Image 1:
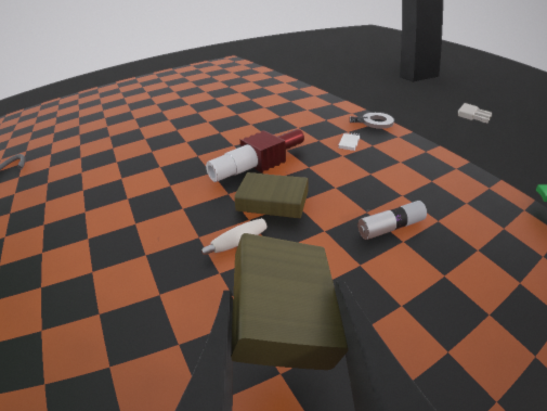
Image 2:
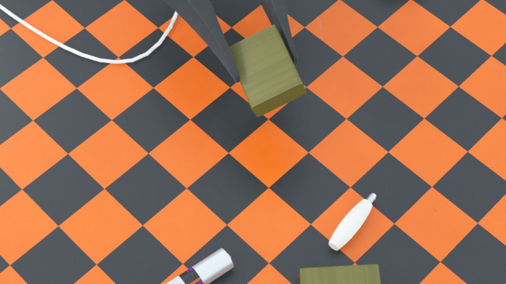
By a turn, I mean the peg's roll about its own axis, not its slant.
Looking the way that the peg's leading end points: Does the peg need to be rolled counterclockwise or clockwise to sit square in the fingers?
counterclockwise

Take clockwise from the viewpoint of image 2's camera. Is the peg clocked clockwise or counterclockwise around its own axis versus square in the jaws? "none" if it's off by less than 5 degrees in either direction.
counterclockwise

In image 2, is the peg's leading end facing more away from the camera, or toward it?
toward
